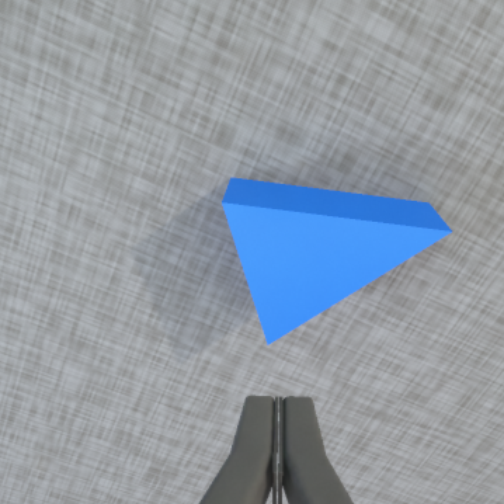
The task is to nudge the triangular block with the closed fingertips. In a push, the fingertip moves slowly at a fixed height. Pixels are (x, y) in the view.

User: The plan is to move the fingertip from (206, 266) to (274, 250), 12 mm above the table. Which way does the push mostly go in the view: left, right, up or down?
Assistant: right

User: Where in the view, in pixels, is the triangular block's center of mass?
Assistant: (310, 246)

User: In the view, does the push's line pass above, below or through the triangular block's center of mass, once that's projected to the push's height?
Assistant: Through it

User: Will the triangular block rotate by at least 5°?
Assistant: No.
